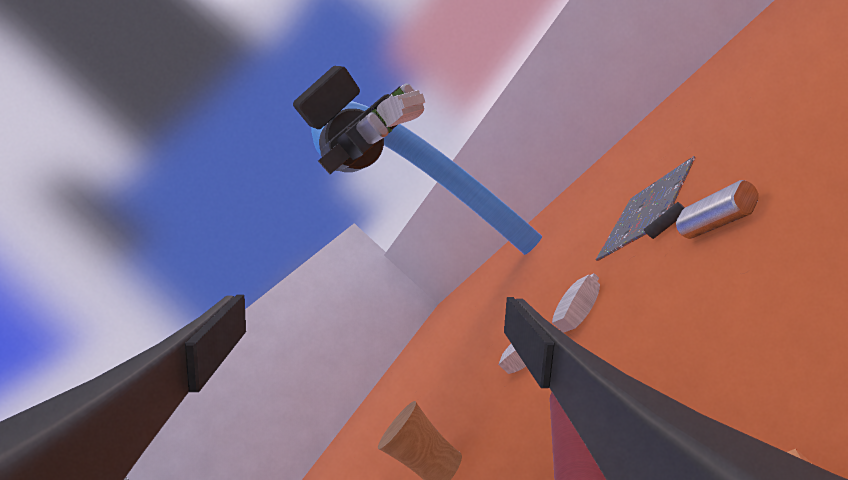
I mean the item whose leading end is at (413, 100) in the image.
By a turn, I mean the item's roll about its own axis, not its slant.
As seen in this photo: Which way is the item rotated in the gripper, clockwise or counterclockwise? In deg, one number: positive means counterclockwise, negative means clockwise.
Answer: -23
